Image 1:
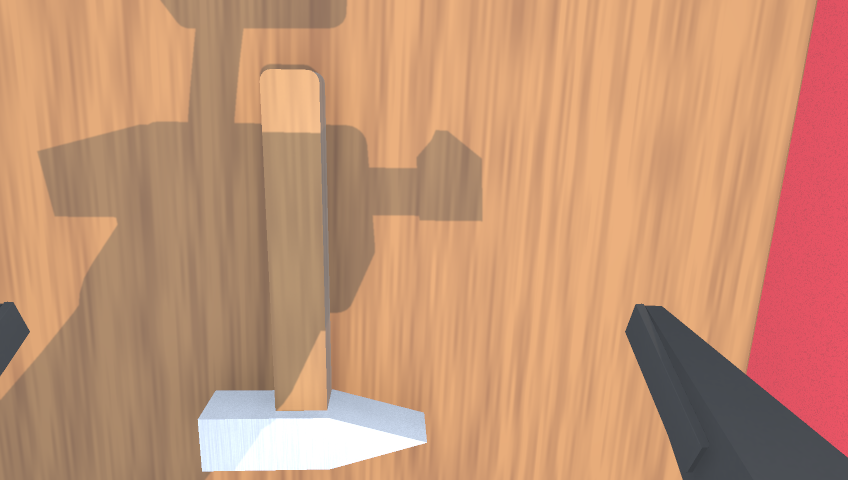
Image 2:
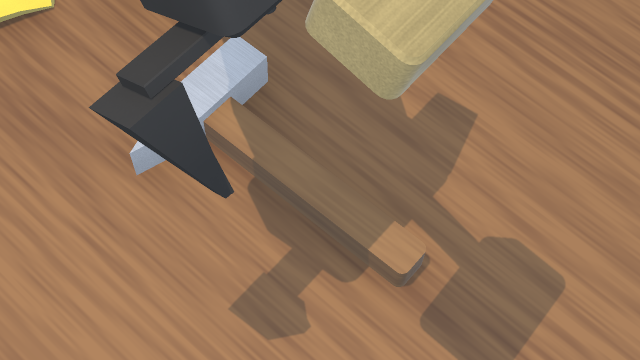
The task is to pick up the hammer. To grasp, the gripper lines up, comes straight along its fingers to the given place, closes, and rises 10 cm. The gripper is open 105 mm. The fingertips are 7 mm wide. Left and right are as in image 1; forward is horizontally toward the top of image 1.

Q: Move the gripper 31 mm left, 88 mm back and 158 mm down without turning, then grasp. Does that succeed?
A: Yes.
